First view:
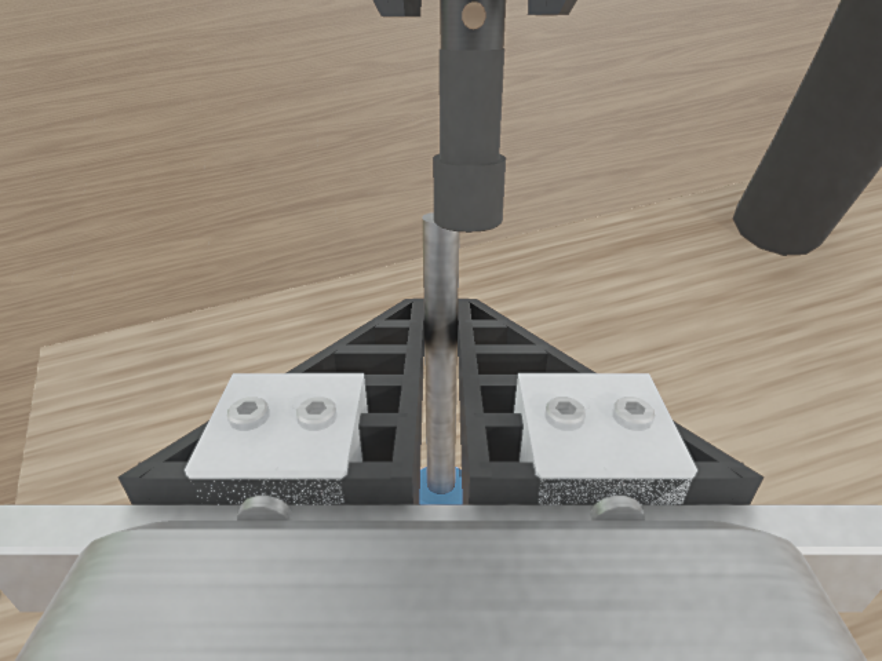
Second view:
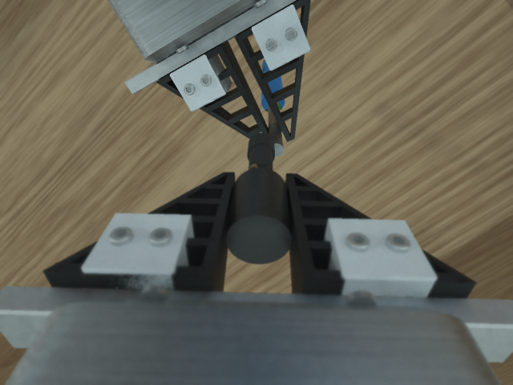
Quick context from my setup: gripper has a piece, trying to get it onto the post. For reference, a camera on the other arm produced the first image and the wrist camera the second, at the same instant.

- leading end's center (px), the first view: x=468, y=221
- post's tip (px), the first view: x=441, y=217
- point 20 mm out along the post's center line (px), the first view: x=441, y=81
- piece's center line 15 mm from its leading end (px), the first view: x=470, y=116
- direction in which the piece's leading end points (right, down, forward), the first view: [0.00, 0.87, 0.50]
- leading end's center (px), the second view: x=261, y=144
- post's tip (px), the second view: x=276, y=150
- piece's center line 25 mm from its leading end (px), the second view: x=260, y=177
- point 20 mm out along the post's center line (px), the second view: x=277, y=175
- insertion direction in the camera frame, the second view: [0.02, -0.57, 0.82]
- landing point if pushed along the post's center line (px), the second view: x=261, y=143
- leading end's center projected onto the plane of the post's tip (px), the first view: x=467, y=227
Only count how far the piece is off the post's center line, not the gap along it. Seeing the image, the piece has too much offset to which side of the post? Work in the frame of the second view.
The left
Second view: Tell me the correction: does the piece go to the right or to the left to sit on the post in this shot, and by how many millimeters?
To the right, 5.9 millimeters
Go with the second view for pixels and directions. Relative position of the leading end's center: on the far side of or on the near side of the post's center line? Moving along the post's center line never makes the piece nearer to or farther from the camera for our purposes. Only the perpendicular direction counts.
near side
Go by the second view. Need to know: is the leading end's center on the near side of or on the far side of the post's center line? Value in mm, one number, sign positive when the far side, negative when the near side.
-3.1
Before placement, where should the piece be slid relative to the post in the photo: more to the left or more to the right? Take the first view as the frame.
It should be slid more to the left.
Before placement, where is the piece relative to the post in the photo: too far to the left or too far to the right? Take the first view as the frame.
It's too far to the right.
